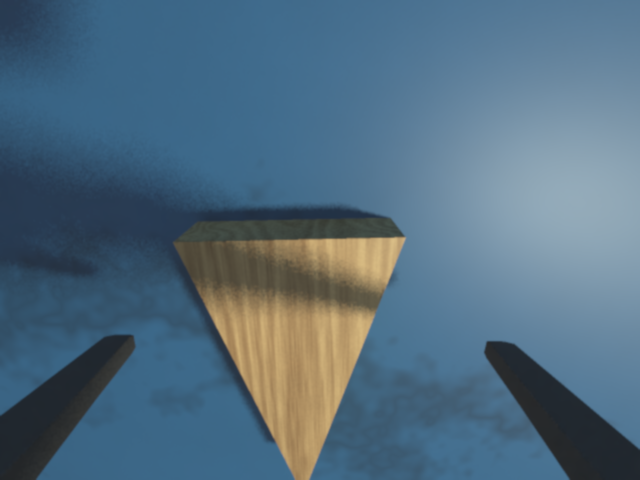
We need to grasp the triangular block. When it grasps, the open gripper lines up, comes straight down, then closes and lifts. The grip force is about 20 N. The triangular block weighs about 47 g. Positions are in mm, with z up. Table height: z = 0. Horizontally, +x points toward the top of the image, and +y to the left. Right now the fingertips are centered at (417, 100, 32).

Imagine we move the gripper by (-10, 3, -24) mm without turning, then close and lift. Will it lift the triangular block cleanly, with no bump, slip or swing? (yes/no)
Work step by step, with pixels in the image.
Open fingertips: (165, 323) and (440, 328)
Their height above the table: 8 mm
Way in: clear.
The fingers overlap it by 13 mm from their tips.
Width at the pads: 45 mm
Once gripped, the pads press on it about 15° from head-on.
Weight: about 47 g
Center of mass: (296, 325), 1 mm horizontally from the middle of where it's gripped
The pads can hold that.
Answer: yes
